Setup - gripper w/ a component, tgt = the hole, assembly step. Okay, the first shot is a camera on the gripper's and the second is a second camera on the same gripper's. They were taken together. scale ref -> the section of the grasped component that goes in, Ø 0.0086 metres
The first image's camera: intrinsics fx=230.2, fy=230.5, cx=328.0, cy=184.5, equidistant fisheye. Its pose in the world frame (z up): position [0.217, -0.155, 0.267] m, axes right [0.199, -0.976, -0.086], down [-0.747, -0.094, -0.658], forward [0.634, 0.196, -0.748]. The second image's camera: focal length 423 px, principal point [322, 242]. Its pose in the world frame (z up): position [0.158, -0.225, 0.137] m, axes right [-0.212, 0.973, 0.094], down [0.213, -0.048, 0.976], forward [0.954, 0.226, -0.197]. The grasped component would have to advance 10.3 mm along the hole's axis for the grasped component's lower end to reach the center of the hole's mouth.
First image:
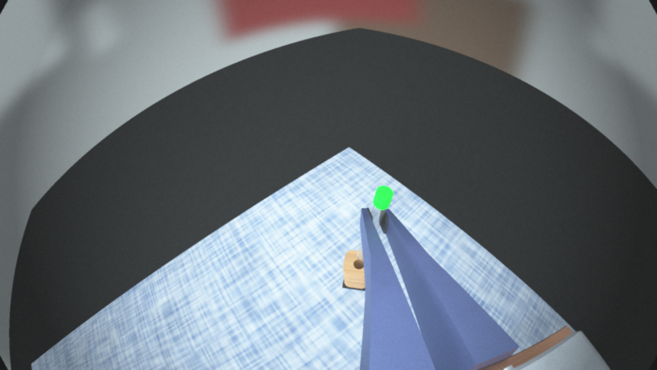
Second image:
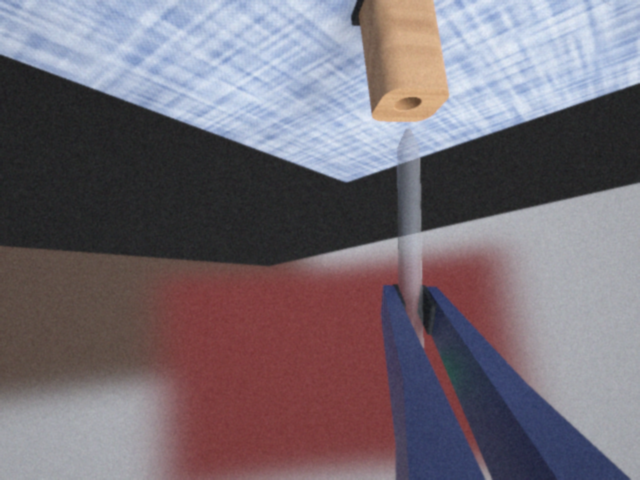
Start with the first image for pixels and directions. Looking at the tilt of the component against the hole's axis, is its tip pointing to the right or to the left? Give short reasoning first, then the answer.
Tip at [360, 258]
50 mm back along its center line: [370, 233]
If it were straight, that would be at [362, 233]
The difference has a component of 7.9 px to the right
At about 1.31 px/mm, that's 7.9 / 1.31 = 6.0 mm
Its rear end leans asin(6.0 / 50) = 7° that way, so its tip points to the left
Answer: left
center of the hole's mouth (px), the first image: [359, 264]
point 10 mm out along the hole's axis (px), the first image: [359, 260]
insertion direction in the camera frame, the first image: [0.09, 0.66, 0.75]
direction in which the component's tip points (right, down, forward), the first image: [-0.04, 0.66, 0.75]
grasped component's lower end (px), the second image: [408, 129]
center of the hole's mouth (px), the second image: [407, 104]
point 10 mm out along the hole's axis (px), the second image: [411, 127]
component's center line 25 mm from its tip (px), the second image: [409, 189]
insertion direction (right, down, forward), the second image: [-0.09, -0.98, 0.20]
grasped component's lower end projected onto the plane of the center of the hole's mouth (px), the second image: [404, 106]
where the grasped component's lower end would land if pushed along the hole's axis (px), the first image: [359, 262]
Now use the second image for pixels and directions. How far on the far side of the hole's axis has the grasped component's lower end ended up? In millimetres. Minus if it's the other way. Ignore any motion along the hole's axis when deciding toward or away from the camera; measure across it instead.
+0.9
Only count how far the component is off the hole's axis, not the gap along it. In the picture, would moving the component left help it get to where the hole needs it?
No
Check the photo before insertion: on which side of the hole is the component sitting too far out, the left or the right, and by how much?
The left, 1.2 mm
